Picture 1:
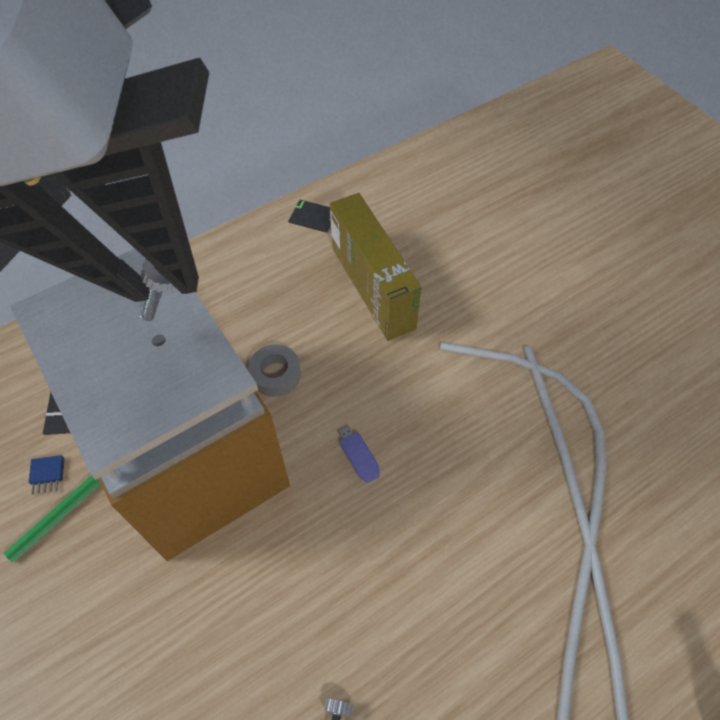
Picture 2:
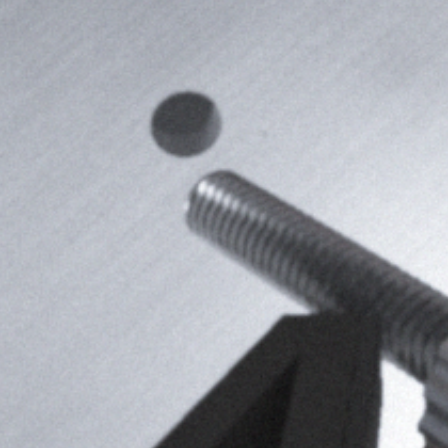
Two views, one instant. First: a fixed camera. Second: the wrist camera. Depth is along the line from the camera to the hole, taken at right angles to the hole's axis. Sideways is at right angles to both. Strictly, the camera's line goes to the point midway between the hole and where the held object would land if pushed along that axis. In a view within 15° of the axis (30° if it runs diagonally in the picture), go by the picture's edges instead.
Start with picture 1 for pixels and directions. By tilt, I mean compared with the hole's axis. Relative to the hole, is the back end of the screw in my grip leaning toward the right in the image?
Yes
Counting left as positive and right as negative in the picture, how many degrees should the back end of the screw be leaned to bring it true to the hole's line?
19°
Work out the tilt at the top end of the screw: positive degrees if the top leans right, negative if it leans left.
+19°
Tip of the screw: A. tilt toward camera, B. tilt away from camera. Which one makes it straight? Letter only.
A
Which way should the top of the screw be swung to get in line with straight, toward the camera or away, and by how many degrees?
Away from the camera, 16°
